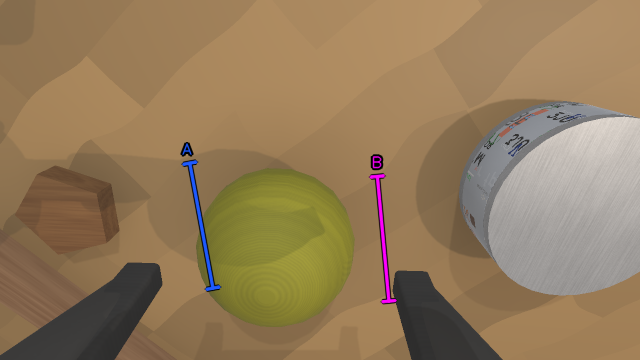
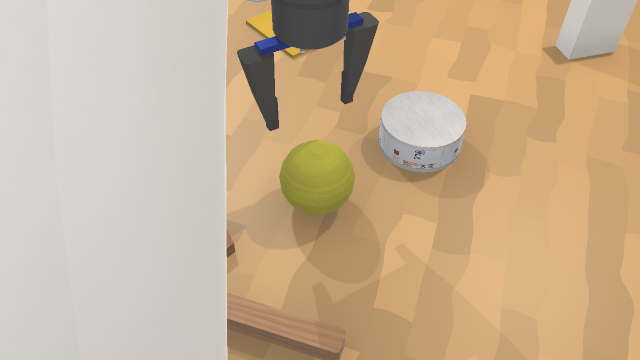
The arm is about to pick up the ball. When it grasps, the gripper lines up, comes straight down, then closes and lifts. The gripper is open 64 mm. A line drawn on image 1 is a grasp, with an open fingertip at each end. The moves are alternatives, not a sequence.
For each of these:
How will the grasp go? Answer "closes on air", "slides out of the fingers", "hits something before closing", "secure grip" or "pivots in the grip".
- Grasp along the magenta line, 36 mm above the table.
closes on air
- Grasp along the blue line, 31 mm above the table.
slides out of the fingers
